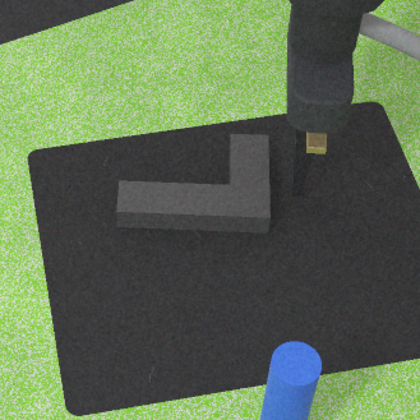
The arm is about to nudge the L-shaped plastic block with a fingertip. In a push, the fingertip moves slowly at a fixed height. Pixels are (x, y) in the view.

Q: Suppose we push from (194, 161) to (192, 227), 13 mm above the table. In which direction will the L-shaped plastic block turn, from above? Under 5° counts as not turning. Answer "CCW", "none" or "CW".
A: CCW

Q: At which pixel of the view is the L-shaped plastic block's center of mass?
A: (210, 194)
